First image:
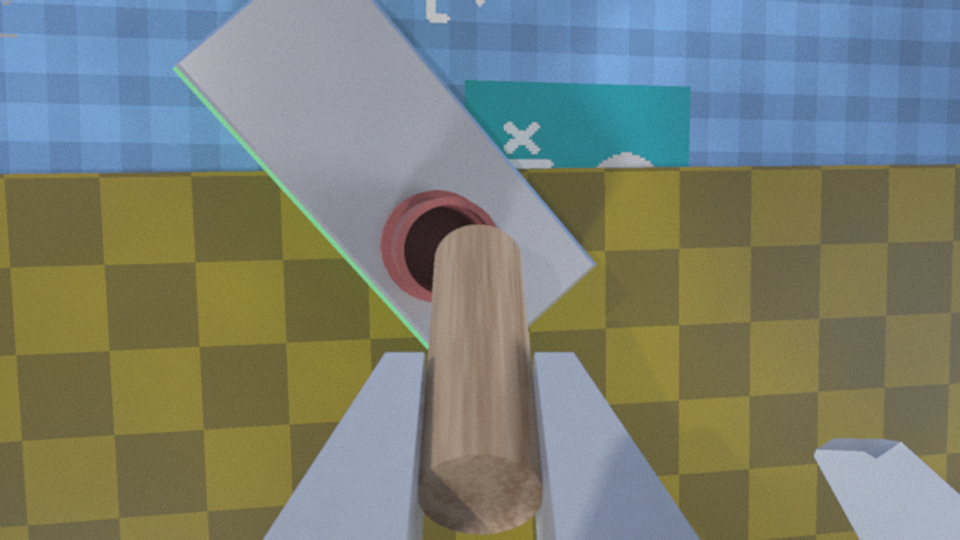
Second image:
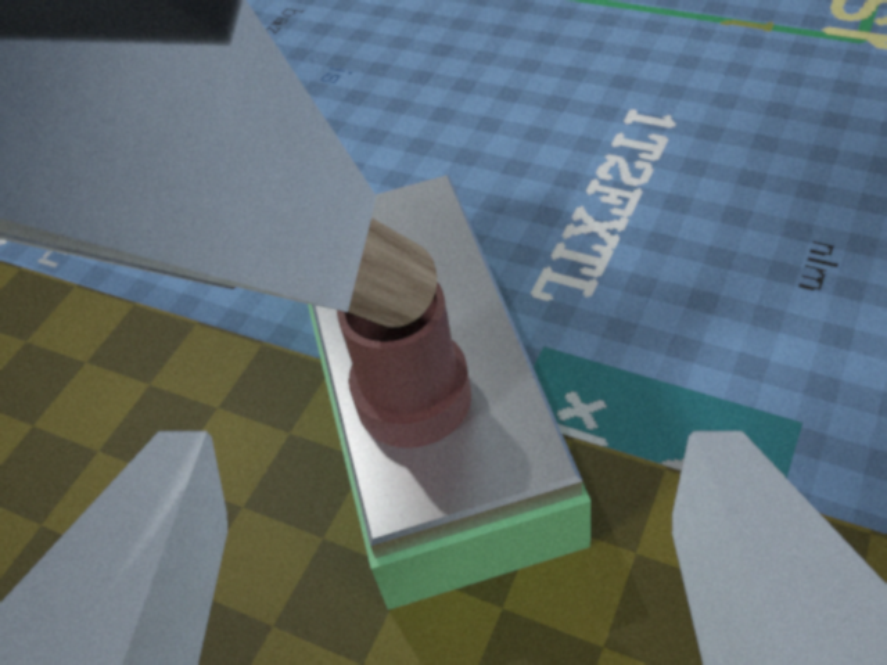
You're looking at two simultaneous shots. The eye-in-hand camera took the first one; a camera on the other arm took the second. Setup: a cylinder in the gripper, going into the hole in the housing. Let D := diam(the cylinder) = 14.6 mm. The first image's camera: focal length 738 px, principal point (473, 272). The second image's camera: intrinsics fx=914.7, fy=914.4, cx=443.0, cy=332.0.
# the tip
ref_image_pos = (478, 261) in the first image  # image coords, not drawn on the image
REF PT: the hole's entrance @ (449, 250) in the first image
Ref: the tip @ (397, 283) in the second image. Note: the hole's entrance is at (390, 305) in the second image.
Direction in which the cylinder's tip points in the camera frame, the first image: [0.00, -0.58, 0.81]

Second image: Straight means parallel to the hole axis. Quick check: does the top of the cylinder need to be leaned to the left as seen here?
No.

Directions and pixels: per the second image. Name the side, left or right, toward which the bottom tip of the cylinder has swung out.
right

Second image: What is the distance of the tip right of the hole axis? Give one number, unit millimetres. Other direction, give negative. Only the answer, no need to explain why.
2

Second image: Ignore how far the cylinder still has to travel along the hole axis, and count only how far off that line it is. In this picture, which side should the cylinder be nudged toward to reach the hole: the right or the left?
It should be nudged toward the left.

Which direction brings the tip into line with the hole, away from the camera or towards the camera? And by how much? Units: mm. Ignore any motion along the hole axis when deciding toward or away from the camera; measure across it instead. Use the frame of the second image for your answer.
3 mm away

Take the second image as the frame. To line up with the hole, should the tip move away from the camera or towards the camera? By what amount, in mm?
3 mm away
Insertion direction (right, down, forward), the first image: [-0.16, -0.07, 0.99]
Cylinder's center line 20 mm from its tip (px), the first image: (478, 339)

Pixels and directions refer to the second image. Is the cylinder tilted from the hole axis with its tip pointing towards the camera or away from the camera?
Away

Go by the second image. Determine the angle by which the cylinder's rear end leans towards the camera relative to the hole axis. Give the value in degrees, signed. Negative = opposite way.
22
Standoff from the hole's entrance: 9 mm
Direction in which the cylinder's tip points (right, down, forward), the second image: [0.44, 0.19, 0.88]
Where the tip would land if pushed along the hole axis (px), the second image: (405, 317)
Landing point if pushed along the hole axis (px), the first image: (470, 258)
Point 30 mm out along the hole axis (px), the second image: (358, 174)
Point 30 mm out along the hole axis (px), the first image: (476, 259)
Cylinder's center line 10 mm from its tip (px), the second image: (366, 268)

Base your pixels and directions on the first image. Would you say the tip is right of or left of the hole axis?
Right

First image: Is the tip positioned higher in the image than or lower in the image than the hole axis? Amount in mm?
1 mm lower

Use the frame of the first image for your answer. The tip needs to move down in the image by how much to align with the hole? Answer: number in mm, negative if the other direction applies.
-1
